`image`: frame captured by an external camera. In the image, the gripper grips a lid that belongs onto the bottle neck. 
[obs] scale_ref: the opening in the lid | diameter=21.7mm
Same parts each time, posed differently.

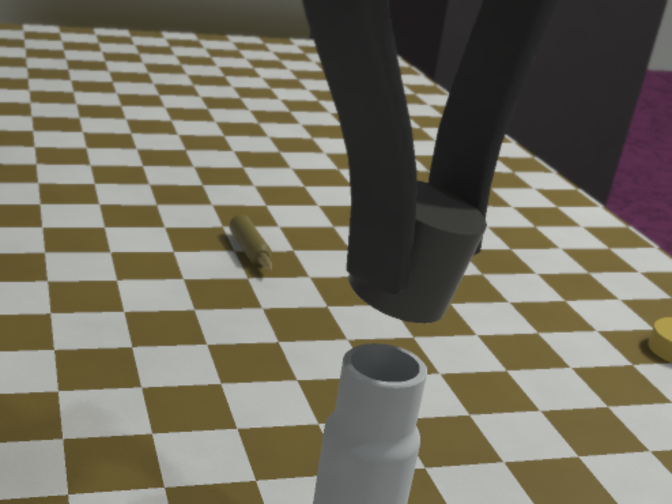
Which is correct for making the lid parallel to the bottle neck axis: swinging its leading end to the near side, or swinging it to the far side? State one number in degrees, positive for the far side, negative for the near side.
-1.5

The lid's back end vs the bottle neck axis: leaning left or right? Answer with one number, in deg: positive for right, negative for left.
12.2

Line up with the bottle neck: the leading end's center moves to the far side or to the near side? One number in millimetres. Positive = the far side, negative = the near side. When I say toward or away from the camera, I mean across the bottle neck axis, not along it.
-10.4

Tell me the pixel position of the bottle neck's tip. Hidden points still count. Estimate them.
(385, 363)

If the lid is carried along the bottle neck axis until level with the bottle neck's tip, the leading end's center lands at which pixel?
(387, 343)

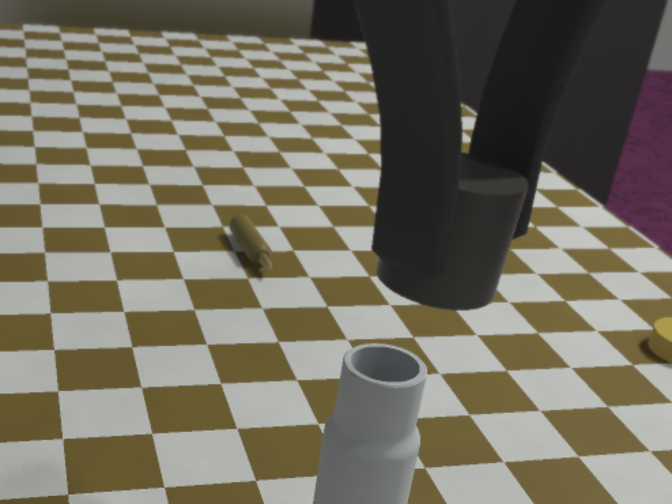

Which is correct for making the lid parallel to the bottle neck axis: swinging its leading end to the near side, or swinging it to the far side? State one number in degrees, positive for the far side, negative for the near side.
1.2

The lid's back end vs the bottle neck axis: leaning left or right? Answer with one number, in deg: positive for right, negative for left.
3.2

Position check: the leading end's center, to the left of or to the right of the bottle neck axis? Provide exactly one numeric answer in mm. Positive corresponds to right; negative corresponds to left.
7.3

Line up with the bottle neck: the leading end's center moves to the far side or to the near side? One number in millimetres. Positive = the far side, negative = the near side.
16.7

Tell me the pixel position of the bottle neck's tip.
(385, 363)

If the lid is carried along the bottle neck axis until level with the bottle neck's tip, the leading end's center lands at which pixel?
(409, 405)

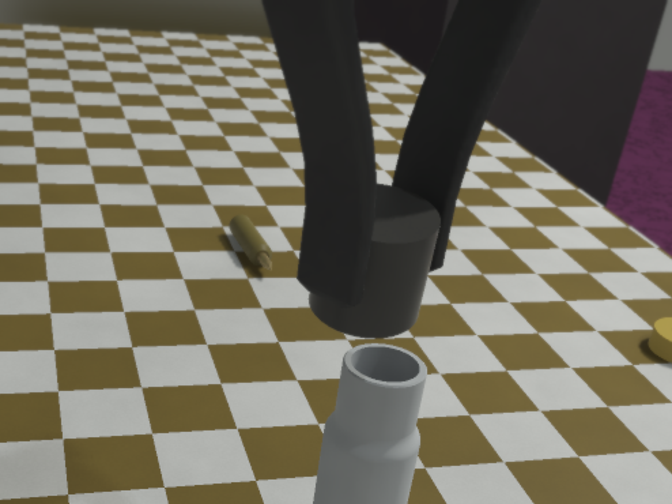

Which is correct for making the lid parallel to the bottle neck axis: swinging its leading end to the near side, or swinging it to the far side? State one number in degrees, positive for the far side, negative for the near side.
-7.6

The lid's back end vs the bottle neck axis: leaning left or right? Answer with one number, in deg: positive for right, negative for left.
1.6

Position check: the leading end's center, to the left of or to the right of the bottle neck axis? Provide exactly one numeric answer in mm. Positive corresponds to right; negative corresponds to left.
-7.4

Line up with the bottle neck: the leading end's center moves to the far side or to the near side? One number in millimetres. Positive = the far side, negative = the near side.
5.6

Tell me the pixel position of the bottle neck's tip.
(385, 363)

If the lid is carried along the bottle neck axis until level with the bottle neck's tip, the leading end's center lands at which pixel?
(352, 369)

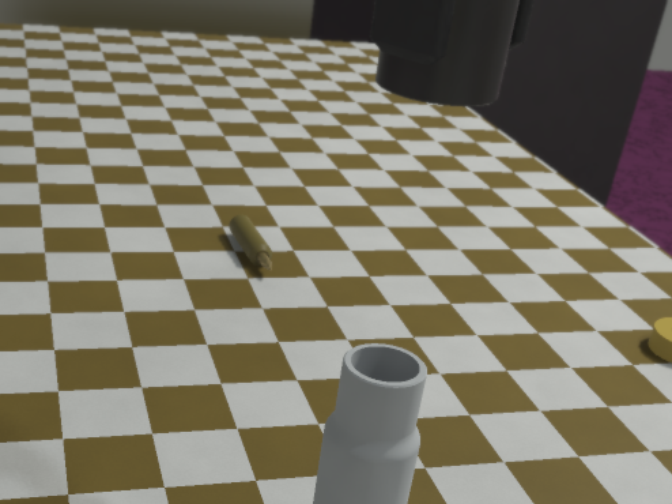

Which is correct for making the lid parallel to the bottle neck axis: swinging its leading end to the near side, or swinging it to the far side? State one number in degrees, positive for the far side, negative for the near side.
0.0

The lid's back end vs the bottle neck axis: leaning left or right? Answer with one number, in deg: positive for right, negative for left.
0.0

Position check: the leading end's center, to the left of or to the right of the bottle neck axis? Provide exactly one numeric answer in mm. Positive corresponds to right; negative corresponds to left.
0.0

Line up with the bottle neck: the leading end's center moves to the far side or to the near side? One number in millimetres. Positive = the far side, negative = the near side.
0.0

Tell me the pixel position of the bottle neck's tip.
(385, 363)

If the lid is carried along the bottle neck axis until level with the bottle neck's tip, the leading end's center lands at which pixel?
(385, 363)
